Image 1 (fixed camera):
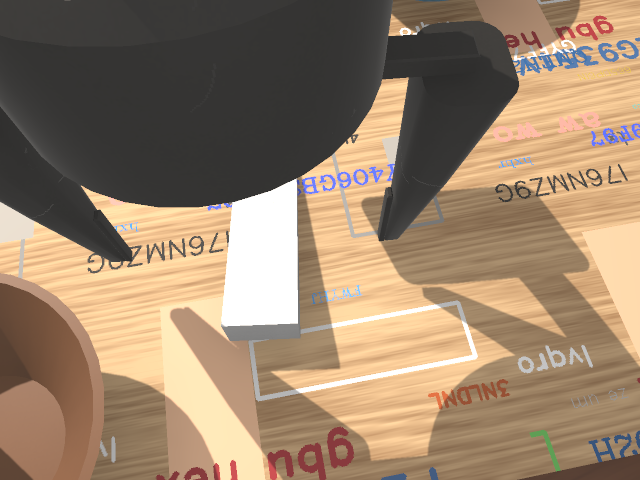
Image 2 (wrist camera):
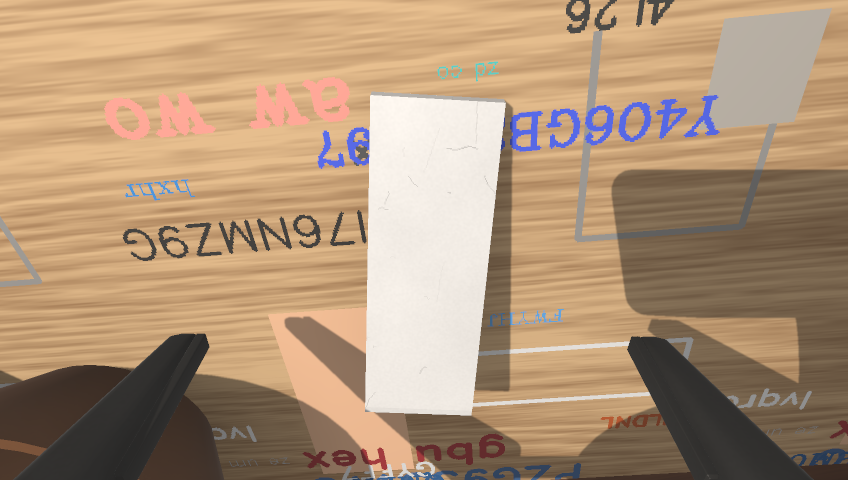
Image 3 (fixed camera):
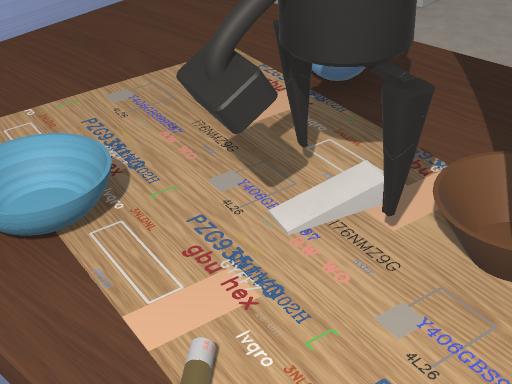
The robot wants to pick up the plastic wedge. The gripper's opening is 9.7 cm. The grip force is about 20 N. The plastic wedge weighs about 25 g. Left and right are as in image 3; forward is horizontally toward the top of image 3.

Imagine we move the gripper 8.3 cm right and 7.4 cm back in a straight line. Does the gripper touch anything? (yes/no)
yes
